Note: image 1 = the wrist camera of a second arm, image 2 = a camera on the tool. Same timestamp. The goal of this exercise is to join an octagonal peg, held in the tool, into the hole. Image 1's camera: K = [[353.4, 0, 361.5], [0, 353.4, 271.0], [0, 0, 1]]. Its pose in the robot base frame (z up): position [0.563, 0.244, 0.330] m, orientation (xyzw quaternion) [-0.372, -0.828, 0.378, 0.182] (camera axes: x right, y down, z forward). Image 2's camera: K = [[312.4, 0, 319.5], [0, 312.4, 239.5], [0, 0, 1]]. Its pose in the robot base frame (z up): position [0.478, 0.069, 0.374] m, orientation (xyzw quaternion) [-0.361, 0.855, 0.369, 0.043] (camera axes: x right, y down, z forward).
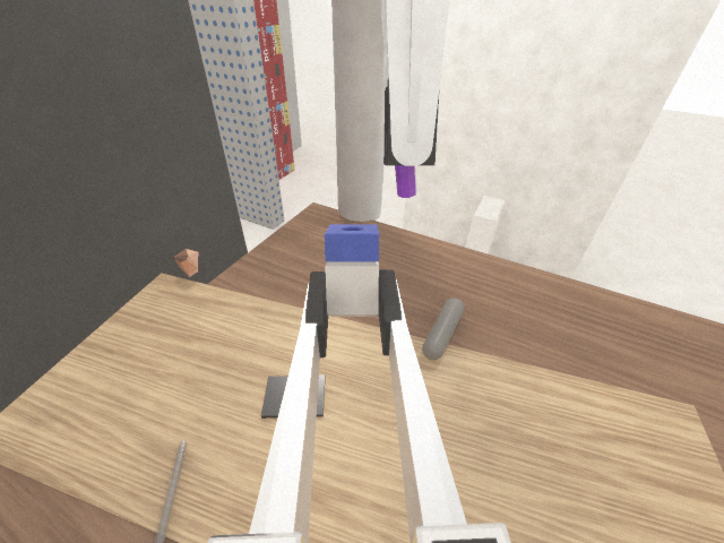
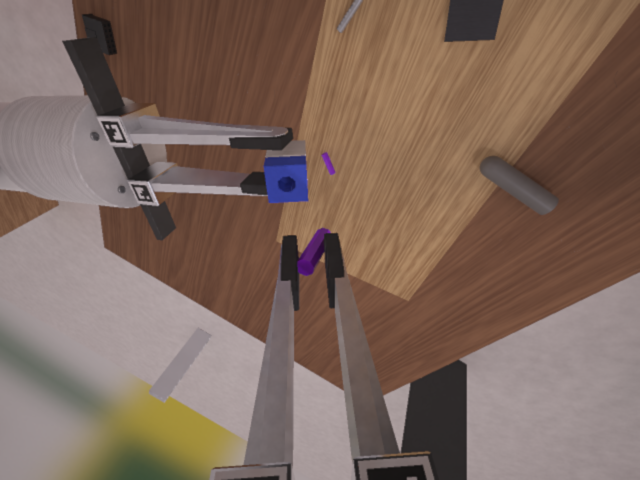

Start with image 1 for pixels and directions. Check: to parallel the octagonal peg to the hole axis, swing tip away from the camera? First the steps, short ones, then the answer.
If it were straight, the octagonal peg would be seen about 85° from end-on
It's seen about 65° from end-on
Its tail end leans 85 - 65 = 20° toward the camera, so its tip points away from the camera
Answer: no
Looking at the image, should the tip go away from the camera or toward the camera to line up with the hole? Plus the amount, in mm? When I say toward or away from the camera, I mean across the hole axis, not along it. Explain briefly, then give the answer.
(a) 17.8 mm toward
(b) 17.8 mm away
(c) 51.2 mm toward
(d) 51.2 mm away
Image 1: tip at (407, 193), hole at (352, 228)
Image 2: tip at (324, 235), hole at (286, 184)
Let g be the gap along the axis, d the offset away from image 1's camera, and s the offset to the right in image 1
s ≈ 21.9 mm
In image 1 it looks 14.6 mm out along the axis: 0.98 g + 0.18 d - 0.01 s = 14.6
In image 2 it looks 20.0 mm across the axis (right is positive): 1.0 d + 0.1 s = 20.0
Solving: g = 11.9 mm, d = 17.8 mm
Answer: a
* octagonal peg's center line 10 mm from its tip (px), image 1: (405, 171)
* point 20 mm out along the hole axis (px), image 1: (352, 175)
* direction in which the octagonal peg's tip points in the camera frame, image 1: [0.14, 0.79, 0.59]
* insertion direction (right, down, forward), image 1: [0.00, 0.96, 0.30]
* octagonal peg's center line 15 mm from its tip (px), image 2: (315, 250)
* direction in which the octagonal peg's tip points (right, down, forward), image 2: [0.28, -0.47, 0.83]
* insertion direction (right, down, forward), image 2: [-0.06, -0.61, 0.79]
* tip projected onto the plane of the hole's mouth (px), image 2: (322, 221)
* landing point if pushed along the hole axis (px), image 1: (406, 221)
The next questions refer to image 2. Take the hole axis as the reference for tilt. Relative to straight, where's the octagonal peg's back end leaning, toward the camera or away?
It's leaning toward the camera.
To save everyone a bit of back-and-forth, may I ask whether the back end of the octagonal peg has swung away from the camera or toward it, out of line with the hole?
Toward
